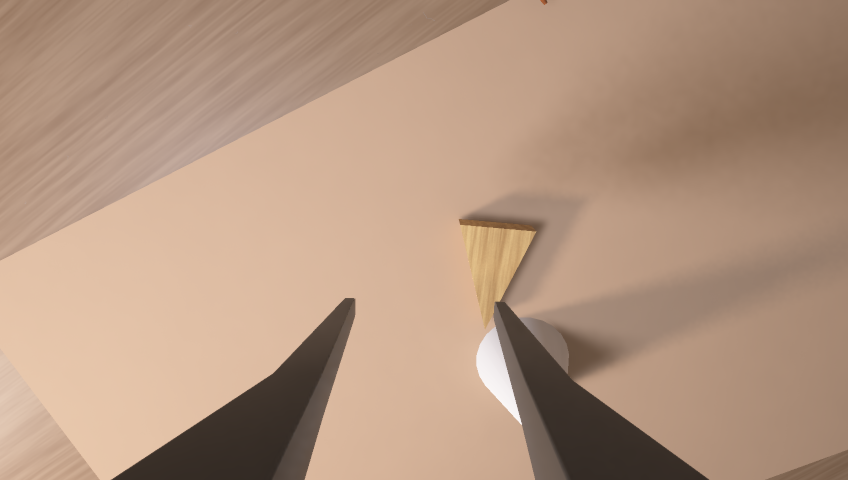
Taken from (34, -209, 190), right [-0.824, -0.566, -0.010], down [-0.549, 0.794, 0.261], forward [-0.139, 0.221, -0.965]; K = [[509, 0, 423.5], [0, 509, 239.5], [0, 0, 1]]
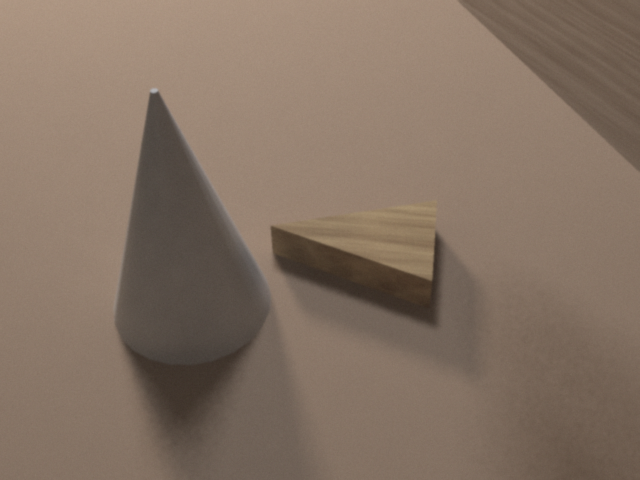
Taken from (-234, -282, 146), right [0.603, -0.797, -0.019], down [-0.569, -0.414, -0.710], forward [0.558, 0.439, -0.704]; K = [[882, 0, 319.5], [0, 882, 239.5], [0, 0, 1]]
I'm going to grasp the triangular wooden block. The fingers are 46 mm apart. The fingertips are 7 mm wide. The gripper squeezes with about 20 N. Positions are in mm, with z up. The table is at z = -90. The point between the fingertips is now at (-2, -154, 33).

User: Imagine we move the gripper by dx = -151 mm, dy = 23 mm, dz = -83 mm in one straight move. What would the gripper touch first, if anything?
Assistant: The plastic cone

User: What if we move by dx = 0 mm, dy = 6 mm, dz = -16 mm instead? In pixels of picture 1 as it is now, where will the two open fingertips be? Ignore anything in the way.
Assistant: (352, 301) and (479, 304)

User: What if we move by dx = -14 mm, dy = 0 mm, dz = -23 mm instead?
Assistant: (394, 301) and (515, 304)

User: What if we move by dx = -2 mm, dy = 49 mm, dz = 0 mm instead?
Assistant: (285, 414) and (415, 417)

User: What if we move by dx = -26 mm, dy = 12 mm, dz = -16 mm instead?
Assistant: (402, 349) and (524, 352)

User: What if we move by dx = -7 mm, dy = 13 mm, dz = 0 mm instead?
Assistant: (351, 344) and (487, 348)

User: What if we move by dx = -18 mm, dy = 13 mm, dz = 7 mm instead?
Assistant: (377, 373) and (516, 377)

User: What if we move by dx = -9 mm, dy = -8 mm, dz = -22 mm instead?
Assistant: (394, 280) and (518, 283)

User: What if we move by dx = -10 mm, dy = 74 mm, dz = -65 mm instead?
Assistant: (310, 380) and (404, 382)
